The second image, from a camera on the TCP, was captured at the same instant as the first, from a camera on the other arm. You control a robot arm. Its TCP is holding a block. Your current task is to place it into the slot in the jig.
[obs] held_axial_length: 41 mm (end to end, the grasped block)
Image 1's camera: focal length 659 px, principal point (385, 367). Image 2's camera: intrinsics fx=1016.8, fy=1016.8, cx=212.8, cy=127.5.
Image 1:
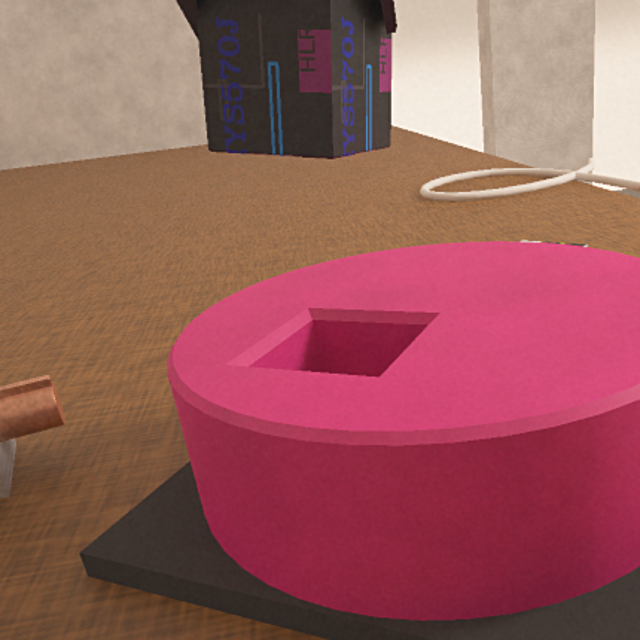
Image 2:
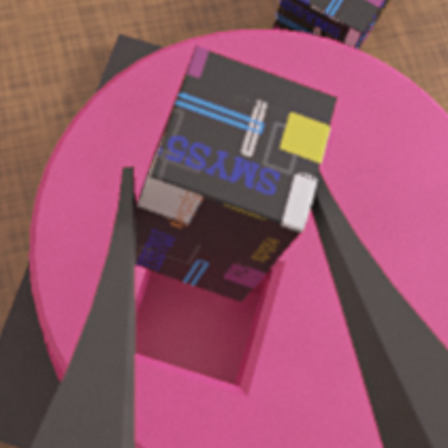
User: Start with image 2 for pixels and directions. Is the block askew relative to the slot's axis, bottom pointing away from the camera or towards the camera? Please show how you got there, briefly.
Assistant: Bottom at (197, 222)
30 mm back along its center line: (232, 161)
If it were straight, that would be at (211, 163)
The difference has a component of 8.2 px away from the camera
At about 5.64 px/mm, that's 8.2 / 5.64 = 1.5 mm
Its top leans asin(1.5 / 30) = 3° that way, so its bottom points towards the camera
Answer: Towards
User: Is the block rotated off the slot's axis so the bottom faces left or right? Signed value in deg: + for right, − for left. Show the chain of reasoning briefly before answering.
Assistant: Bottom at (197, 222)
30 mm back along its center line: (232, 161)
If it were straight, that would be at (211, 163)
The difference has a component of 20.2 px right
At about 6.11 px/mm, that's 20.2 / 6.11 = 3.3 mm
Its top leans asin(3.3 / 30) = 6° that way, so its bottom points left
Answer: -6
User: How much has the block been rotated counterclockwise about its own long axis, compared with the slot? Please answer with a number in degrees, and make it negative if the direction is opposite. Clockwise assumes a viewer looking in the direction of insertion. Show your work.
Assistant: Across its bottom, its midline runs from (136, 201) to (257, 244)
Matched to the slot, that would run from (136, 201) to (257, 244)
So it's rolled about 0°
Answer: 0
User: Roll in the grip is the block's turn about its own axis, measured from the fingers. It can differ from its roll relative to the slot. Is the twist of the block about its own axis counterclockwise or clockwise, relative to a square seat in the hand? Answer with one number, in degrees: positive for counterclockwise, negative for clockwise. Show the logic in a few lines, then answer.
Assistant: Across its bottom, its midline runs from (136, 201) to (257, 244)
Square in the fingers, that would run from (133, 223) to (259, 222)
So it's rolled about 21° clockwise
Answer: -21
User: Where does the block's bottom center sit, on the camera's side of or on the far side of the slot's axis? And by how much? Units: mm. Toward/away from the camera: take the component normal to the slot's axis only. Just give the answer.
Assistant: Far side, 6.4 mm
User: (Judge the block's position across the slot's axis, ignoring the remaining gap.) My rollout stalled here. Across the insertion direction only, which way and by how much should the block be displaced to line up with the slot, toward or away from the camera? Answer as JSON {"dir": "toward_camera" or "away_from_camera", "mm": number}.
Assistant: {"dir": "toward_camera", "mm": 6.4}
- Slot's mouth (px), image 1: (338, 337)
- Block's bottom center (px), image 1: (304, 149)
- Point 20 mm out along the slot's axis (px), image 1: (323, 235)
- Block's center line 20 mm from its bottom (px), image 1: (299, 27)
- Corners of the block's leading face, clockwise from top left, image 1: (208, 152), (281, 141), (390, 147), (333, 159)
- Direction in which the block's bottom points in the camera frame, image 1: [-0.01, 0.92, 0.40]
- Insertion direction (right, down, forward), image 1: [0.11, 0.91, 0.40]
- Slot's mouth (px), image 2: (198, 305)
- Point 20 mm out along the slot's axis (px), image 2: (206, 281)
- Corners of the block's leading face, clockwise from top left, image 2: (156, 146), (273, 188), (240, 303), (116, 259)
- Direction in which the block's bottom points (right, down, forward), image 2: [-0.21, 0.42, 0.89]
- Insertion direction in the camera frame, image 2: [-0.09, 0.41, 0.91]
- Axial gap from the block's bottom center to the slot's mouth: 34.5 mm
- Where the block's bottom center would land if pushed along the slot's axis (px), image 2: (185, 272)
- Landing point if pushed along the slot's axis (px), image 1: (330, 324)
